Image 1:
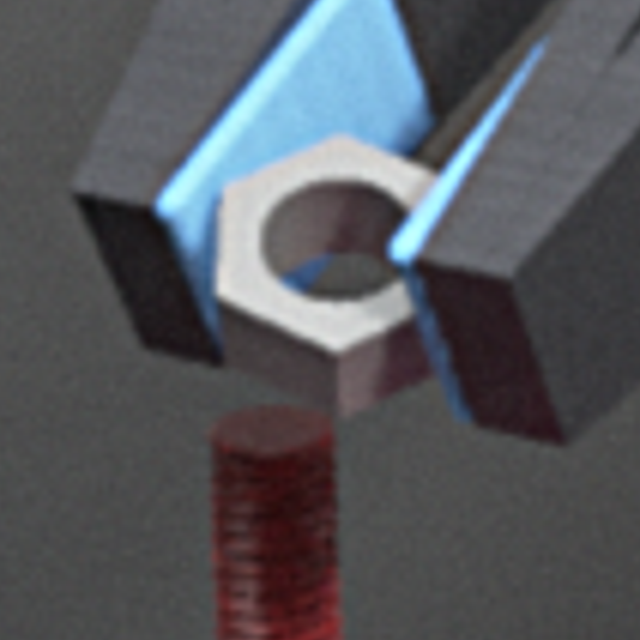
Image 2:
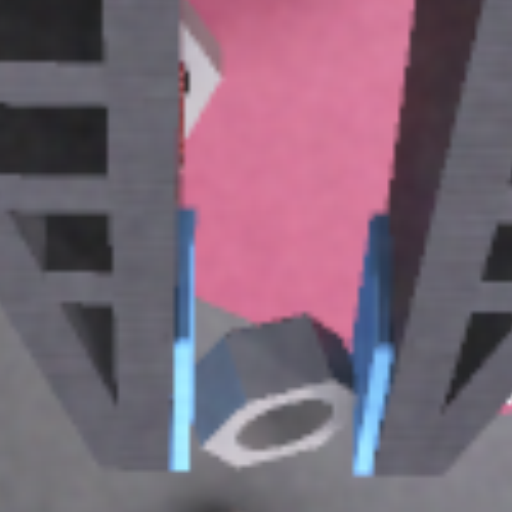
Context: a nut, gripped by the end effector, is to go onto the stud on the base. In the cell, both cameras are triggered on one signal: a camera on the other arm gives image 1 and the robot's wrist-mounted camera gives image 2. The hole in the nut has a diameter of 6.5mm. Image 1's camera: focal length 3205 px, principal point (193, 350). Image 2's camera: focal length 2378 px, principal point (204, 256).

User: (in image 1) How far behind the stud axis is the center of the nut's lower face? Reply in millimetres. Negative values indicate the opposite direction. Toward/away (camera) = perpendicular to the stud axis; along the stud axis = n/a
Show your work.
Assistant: Image 1: leading end at (343, 314), stud at (271, 426)
Image 2: leading end at (260, 355), stud at (137, 209)
Let g be the gap along the axis, d the offset away from image 1's camera, and s the offset to the right in image 1
s ≈ 3.2 mm
In image 1 it looks 4.5 mm out along the axis: 0.93 g + 0.37 d = 4.5
In image 2 it looks 8.9 mm out along the axis: 0.52 g - 0.67 d - 0.53 s = 8.9
Solving: g = 8.5 mm, d = -9.2 mm
Answer: -9.2
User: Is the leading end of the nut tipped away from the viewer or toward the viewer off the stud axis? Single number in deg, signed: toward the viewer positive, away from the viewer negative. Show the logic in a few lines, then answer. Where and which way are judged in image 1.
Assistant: If it were straight, the nut would be seen about 70° from end-on
It's seen about 37° from end-on
Its back end leans 70 - 37 = 33° toward the viewer, so its leading end points away from the viewer
Answer: -33
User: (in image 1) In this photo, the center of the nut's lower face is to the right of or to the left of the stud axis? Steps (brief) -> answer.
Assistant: Leading end at (343, 314), stud at (271, 426)
Gap along the axis ≈ 8.6 mm
Pushed straight on, it lands at (348, 504)
Its miss has a component of 73.9 px to the right
Scale that way ≈ 22.77 px/mm
Offset = 73.9 / 22.77 = 3.2 mm
Answer: right
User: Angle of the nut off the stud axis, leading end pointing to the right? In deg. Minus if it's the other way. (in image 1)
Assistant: 1
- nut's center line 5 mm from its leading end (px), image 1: (338, 240)
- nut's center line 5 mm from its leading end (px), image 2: (284, 423)
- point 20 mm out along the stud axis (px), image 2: (128, 385)
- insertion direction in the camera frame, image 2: [0.00, -0.53, 0.85]
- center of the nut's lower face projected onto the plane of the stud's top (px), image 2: (258, 283)
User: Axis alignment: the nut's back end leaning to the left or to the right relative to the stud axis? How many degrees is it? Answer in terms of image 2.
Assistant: right, 18°
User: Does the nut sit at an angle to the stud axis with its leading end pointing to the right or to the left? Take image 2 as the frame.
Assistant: left
